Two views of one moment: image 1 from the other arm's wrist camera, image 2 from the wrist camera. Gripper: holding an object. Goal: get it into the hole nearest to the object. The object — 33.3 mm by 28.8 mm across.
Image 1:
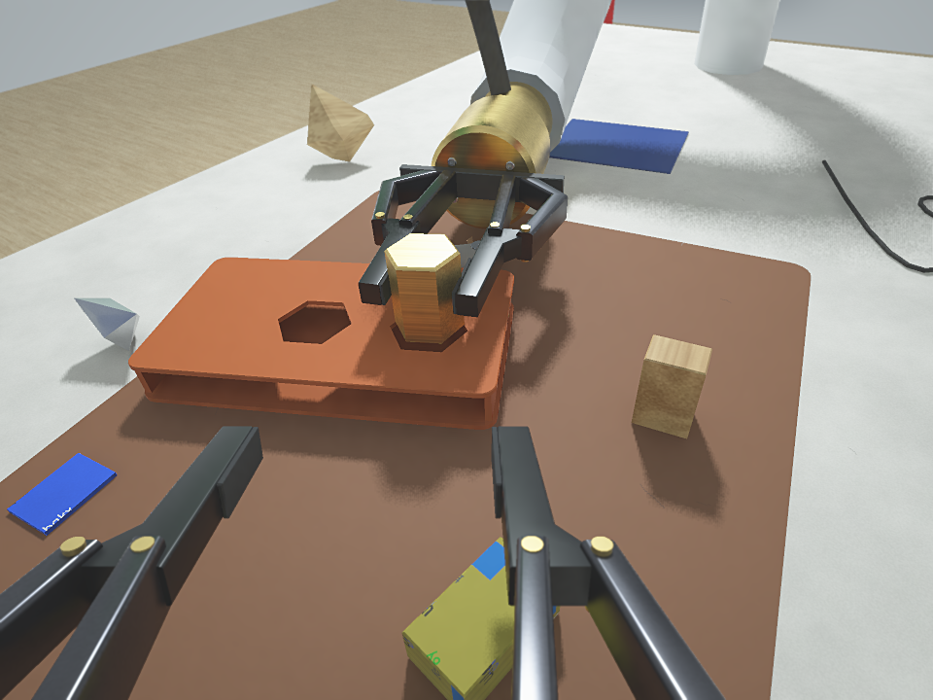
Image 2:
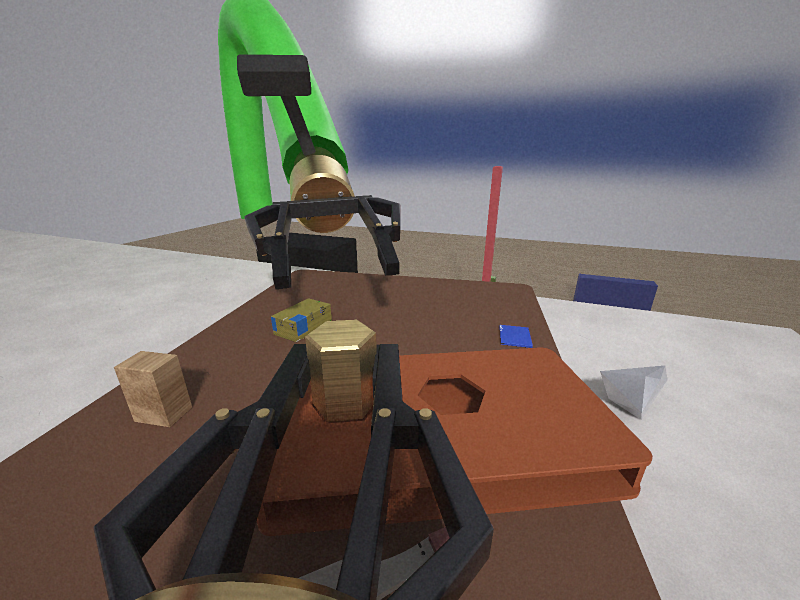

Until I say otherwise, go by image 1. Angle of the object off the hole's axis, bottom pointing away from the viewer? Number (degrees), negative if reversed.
1

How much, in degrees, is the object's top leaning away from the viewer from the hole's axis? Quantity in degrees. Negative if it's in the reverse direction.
-1

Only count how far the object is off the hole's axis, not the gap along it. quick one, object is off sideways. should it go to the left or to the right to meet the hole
to the left

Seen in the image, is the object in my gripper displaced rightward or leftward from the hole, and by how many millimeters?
Rightward, 0.8 mm
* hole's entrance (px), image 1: (428, 328)
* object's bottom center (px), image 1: (429, 324)
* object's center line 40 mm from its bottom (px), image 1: (421, 251)
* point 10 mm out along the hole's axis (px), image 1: (426, 311)
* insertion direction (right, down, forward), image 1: [0.04, 0.76, 0.65]
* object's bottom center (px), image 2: (345, 402)
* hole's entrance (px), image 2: (346, 400)
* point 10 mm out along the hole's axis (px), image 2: (345, 384)
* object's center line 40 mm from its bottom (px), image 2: (340, 334)
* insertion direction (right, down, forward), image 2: [0.00, 0.92, 0.39]
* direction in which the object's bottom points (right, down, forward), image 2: [0.00, 0.92, 0.38]
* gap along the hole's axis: 0.3 mm
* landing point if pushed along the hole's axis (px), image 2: (345, 403)
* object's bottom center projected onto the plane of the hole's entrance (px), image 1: (429, 325)

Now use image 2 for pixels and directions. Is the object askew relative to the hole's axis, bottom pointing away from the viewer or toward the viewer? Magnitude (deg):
toward, 1°
